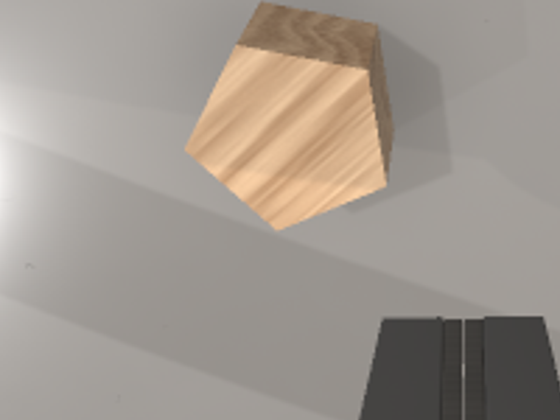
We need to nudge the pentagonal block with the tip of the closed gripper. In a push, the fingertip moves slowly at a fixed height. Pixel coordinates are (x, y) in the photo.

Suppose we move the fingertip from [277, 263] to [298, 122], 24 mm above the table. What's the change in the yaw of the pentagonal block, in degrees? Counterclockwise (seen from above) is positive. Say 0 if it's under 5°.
0
